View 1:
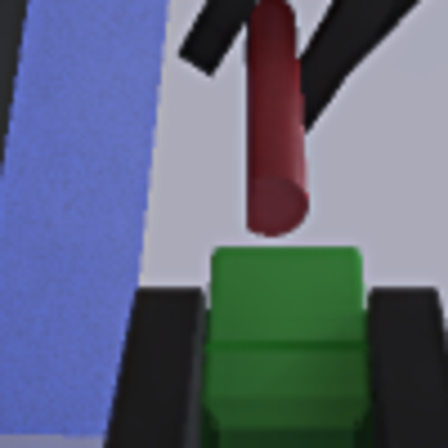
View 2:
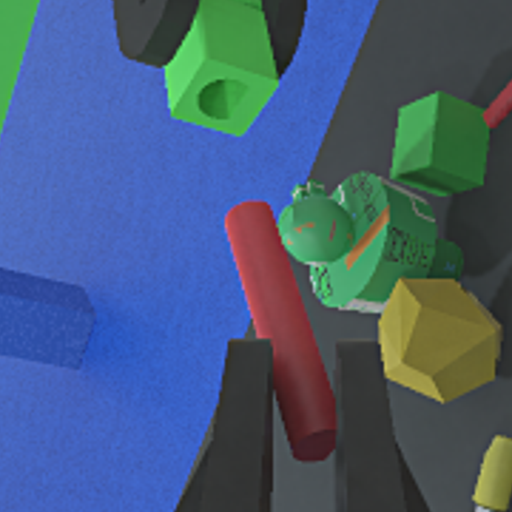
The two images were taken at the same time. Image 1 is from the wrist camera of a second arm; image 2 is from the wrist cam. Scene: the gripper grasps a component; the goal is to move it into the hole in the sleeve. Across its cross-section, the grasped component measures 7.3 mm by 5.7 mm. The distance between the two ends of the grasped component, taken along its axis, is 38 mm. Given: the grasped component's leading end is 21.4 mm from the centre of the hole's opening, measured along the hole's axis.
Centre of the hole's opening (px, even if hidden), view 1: (286, 310)
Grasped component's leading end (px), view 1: (271, 206)
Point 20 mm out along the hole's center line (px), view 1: (286, 203)
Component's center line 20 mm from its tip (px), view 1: (268, 101)
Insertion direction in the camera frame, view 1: [0.00, 0.52, -0.85]
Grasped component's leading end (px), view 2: (249, 218)
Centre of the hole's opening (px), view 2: (224, 99)
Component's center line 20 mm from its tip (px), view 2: (284, 328)
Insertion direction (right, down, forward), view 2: [-0.18, -0.86, 0.47]
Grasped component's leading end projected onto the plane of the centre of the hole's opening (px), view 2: (229, 107)
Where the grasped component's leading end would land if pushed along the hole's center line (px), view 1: (269, 321)
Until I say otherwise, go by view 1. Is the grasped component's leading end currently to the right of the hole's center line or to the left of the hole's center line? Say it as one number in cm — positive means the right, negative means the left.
-0.15
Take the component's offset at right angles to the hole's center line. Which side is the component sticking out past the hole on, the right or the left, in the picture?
left
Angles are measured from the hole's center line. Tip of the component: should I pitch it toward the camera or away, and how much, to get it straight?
Toward, 7.3°
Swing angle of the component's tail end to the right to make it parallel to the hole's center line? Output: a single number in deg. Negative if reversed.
1.6
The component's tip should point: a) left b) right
a
